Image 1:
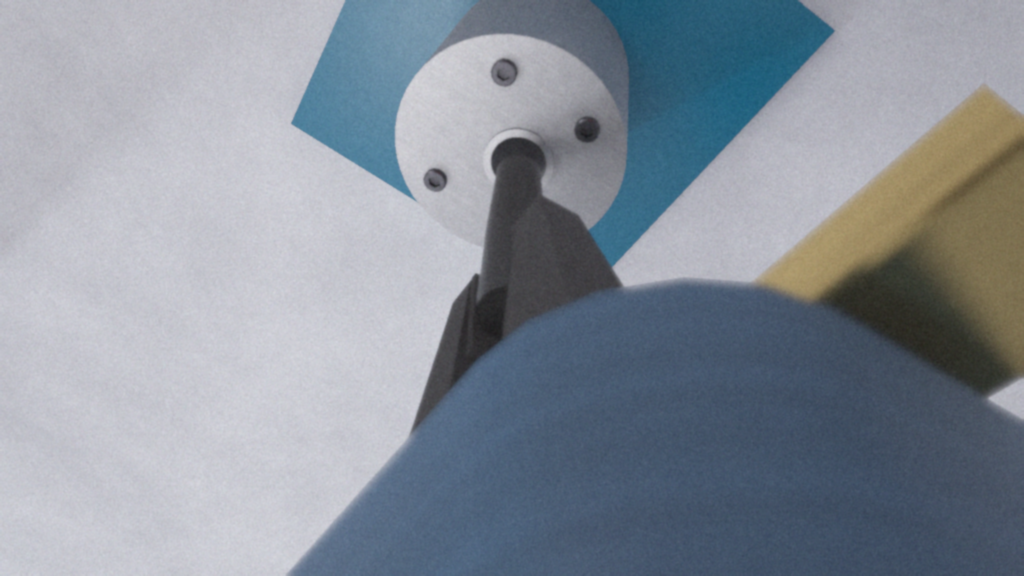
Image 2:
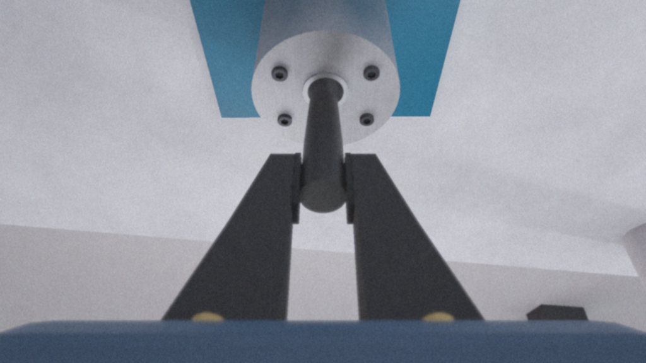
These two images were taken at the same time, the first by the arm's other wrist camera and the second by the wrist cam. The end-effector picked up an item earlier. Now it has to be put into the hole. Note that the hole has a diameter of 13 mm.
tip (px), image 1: (518, 174)
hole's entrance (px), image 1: (518, 163)
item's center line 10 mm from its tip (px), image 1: (517, 199)
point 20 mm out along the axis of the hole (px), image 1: (504, 205)
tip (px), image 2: (323, 102)
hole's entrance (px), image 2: (325, 92)
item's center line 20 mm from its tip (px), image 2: (323, 138)
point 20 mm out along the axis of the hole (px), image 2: (325, 132)
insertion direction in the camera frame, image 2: [0.00, -0.79, 0.62]
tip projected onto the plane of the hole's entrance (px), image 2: (323, 91)
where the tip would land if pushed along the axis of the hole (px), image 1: (522, 162)
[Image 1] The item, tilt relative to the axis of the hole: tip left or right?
left
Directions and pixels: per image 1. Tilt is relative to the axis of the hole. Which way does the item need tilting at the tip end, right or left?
Right
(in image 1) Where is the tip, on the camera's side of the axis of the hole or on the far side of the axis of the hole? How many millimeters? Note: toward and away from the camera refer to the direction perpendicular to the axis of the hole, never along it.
0.5 mm to the camera's side
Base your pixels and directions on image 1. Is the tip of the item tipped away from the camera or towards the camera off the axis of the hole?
towards
